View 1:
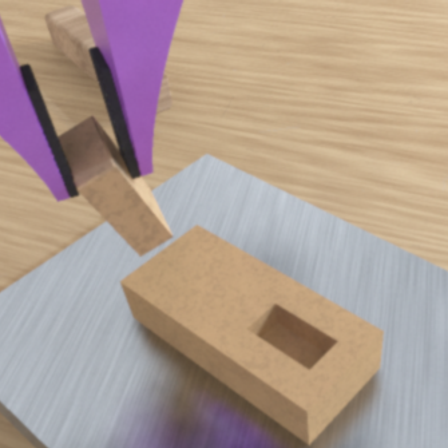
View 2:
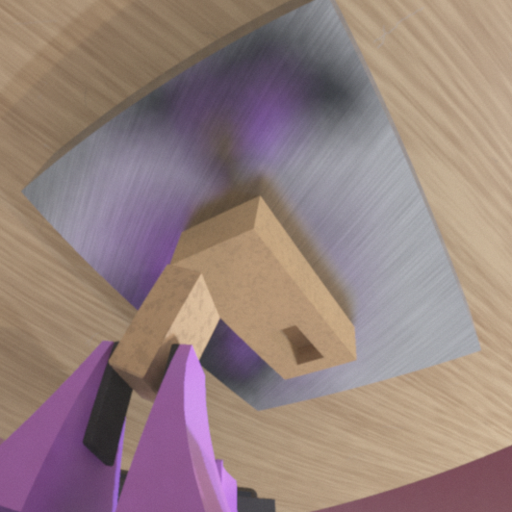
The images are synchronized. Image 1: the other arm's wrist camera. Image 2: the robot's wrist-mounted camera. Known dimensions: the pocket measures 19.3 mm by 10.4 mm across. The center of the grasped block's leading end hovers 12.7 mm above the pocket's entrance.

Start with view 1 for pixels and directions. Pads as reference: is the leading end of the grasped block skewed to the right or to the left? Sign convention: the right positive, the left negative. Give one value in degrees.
18
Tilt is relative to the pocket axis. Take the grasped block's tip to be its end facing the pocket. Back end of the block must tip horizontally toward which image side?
Right
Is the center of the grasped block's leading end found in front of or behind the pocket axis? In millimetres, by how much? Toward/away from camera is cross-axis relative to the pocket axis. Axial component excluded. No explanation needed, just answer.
34.6 mm behind
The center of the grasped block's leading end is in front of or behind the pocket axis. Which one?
Behind
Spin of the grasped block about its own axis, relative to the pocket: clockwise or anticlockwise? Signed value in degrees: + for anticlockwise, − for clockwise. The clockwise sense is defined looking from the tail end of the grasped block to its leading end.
-25
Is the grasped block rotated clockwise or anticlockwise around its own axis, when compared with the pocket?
Clockwise
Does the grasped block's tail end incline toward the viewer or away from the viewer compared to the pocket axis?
Toward
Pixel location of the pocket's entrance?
[291, 335]
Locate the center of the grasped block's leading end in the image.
[146, 222]
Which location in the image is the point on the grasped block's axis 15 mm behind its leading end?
[115, 186]
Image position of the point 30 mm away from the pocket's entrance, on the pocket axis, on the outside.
[283, 238]
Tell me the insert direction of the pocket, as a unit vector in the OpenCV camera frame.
[0.07, 0.65, 0.76]
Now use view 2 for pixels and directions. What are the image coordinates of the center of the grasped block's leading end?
[195, 291]
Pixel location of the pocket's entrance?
[296, 346]
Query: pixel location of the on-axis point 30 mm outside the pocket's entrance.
[293, 431]
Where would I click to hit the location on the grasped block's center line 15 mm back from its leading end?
[166, 342]
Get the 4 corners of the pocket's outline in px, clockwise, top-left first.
[266, 334], [295, 325], [324, 357], [297, 365]
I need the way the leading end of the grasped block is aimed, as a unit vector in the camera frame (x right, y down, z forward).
[0.28, -0.73, 0.62]
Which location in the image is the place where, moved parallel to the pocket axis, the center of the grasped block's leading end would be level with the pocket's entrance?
[205, 255]
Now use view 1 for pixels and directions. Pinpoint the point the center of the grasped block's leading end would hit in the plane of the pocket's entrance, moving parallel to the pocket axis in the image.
[157, 259]
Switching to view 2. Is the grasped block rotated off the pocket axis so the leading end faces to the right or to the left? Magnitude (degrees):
16° right
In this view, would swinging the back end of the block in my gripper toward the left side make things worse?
Yes
